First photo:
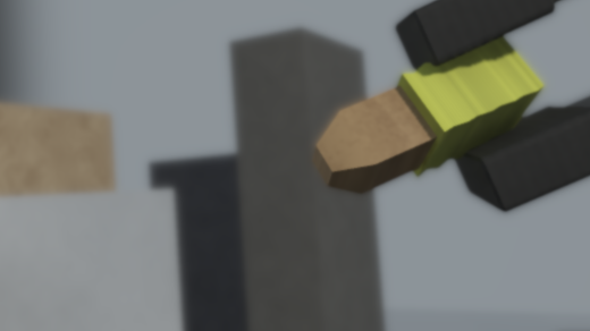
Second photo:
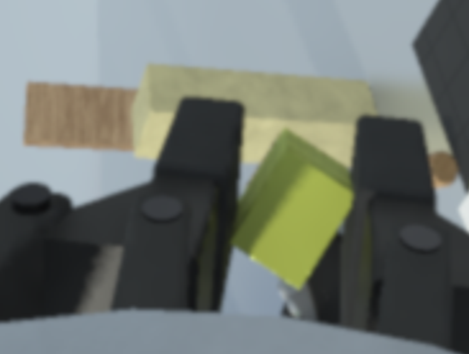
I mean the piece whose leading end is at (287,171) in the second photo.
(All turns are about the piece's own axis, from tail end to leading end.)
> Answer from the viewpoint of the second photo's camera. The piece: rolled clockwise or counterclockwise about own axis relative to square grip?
clockwise
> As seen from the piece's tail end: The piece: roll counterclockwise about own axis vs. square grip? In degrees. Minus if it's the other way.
-27
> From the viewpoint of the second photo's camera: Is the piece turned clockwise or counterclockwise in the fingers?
clockwise
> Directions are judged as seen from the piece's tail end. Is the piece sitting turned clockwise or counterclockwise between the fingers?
clockwise
